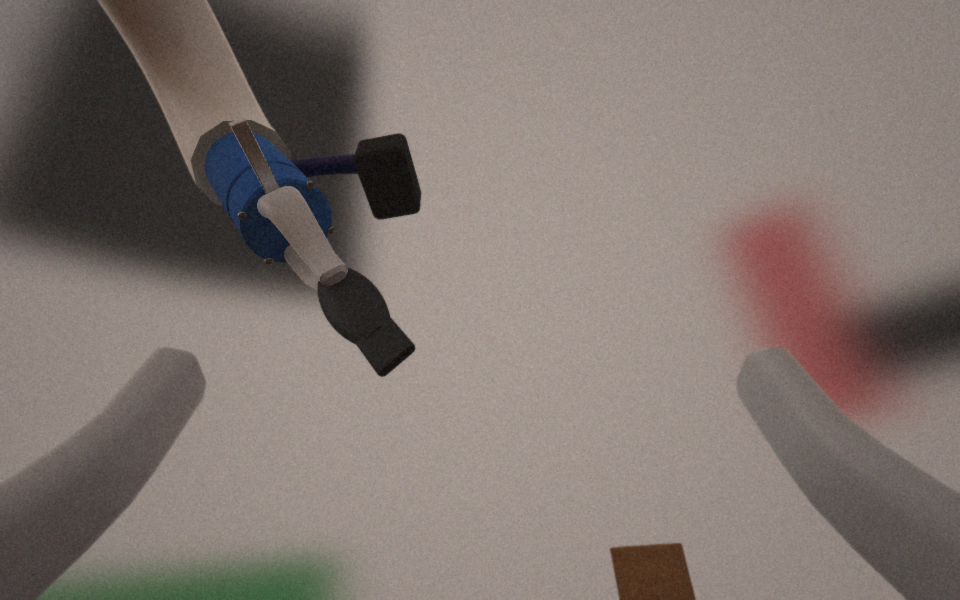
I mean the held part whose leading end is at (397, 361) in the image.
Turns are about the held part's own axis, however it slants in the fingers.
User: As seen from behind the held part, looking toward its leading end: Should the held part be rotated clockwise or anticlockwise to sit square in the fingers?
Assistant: Anticlockwise
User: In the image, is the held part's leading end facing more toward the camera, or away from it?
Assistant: Toward
